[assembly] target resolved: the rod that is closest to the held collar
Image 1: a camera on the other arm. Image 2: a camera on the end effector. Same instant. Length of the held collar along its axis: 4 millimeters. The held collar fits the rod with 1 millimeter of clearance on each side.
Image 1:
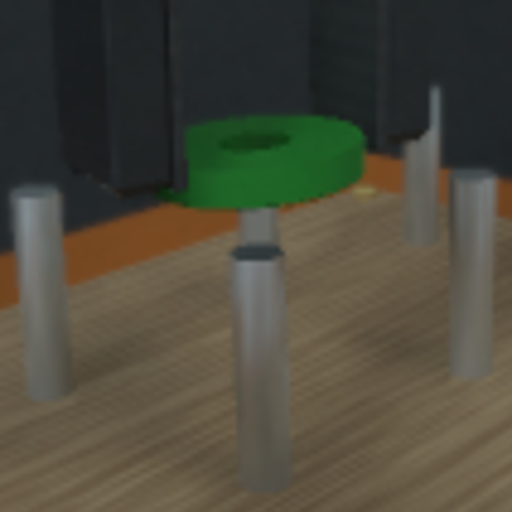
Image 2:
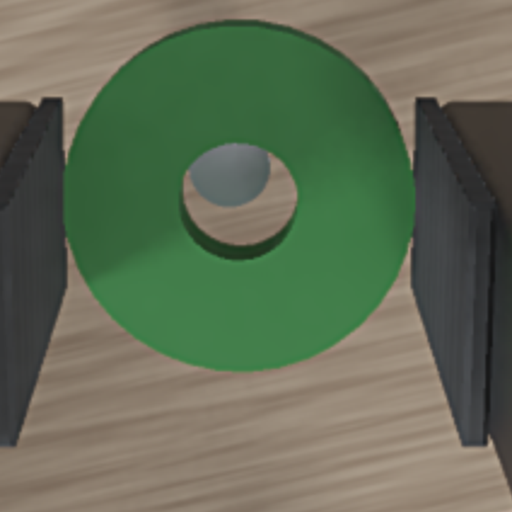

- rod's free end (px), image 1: x=256, y=252
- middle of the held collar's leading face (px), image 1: x=257, y=177
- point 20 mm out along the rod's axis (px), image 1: x=249, y=88
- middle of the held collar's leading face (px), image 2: x=240, y=188
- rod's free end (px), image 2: x=229, y=167
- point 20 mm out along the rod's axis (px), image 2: x=227, y=235
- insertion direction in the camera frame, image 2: [0.00, -0.19, 0.98]
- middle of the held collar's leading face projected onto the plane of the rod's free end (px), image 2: x=240, y=161
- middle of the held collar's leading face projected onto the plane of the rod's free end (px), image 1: x=260, y=250
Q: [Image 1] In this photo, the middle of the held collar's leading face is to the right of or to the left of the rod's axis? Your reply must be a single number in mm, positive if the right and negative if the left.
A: 0.5
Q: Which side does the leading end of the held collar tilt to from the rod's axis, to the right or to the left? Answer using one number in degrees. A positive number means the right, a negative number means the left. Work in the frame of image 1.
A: 2.6
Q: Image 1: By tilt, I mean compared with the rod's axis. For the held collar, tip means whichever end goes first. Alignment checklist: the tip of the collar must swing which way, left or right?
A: left
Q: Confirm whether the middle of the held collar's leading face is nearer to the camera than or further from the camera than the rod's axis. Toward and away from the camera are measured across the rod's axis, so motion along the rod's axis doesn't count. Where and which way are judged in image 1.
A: further
